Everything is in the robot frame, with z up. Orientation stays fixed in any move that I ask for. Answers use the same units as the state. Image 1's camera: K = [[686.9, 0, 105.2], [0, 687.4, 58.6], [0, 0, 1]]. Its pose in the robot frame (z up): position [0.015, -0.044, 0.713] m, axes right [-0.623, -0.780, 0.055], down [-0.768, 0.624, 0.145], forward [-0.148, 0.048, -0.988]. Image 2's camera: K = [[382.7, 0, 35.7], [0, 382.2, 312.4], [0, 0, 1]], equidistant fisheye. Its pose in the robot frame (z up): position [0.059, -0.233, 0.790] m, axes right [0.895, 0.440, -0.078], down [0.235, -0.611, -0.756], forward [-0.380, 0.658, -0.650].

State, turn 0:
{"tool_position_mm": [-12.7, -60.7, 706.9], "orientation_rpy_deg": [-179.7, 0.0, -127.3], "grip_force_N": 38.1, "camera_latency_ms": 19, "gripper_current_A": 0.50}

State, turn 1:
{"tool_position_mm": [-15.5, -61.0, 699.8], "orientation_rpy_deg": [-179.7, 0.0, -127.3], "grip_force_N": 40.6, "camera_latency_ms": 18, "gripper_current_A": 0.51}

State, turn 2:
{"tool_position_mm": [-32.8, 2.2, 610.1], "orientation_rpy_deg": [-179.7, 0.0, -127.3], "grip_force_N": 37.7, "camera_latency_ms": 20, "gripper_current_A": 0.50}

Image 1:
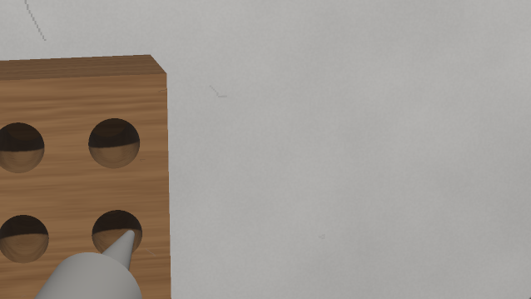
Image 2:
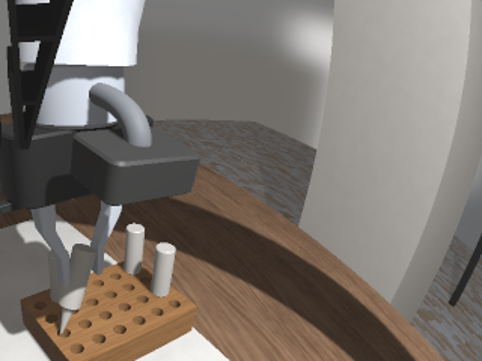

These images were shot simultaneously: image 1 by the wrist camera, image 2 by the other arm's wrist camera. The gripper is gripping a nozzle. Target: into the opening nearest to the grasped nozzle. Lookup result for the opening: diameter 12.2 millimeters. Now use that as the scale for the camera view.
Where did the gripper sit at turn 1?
[-15.5, -61.0, 699.8]
